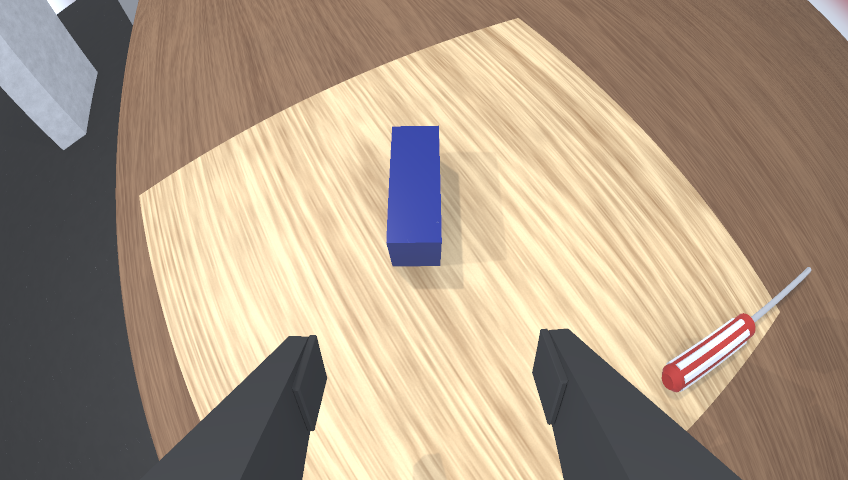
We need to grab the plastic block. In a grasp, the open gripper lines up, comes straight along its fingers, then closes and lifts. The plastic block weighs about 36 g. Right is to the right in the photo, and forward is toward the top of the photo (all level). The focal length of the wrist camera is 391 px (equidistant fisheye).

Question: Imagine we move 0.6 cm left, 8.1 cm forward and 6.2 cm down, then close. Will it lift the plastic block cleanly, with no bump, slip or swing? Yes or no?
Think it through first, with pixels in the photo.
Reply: Open fingertips: [358, 200] and [472, 196]
Their height above the table: 1.5 cm
Way in: clear.
The fingers overlap it by 2.9 cm from their tips.
Width at the pads: 2.2 cm
Once gripped, the pads press on it head-on.
Weight: about 36 g
Center of mass: [415, 194]
The pads can hold that.
Answer: Yes

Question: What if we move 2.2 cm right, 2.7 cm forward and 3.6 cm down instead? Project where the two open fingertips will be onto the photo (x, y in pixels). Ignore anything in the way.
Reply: [414, 294] and [561, 288]

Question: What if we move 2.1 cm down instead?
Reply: [340, 365] and [517, 360]

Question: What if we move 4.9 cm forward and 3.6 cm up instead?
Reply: [304, 103] and [547, 96]

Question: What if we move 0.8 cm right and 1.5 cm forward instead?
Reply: [356, 299] and [560, 292]

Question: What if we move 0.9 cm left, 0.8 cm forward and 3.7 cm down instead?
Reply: [327, 347] and [482, 345]

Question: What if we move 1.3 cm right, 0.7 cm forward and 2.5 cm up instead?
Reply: [357, 307] and [623, 295]

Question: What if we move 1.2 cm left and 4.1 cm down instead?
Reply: [320, 369] and [472, 368]

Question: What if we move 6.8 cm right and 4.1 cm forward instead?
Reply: [567, 213] and [705, 212]
